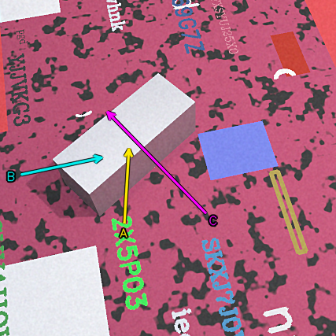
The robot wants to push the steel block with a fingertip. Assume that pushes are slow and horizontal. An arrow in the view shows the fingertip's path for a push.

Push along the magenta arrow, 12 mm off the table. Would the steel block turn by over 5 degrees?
Yes.
